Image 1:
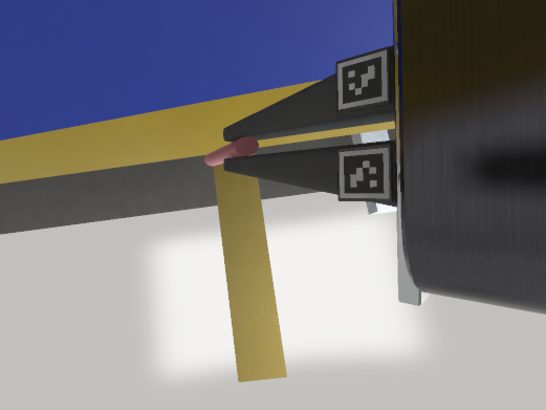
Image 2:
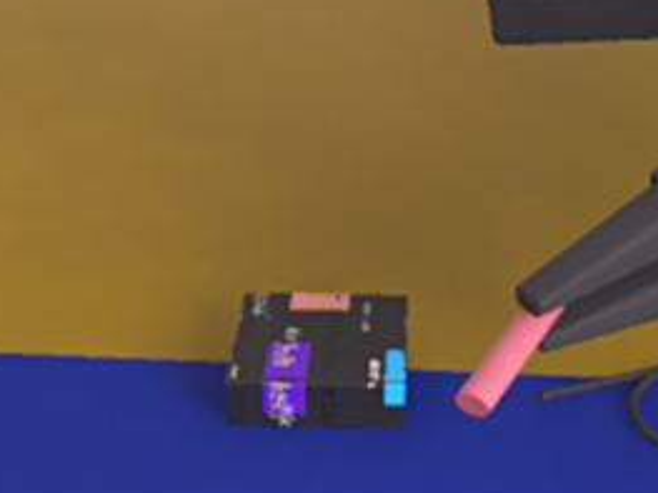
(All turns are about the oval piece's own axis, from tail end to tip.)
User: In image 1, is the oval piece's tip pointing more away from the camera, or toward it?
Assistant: away

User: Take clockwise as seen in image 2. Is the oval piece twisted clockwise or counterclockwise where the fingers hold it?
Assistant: clockwise

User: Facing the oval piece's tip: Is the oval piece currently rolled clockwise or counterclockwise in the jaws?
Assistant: clockwise

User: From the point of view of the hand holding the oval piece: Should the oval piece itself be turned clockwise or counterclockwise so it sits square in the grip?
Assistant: clockwise
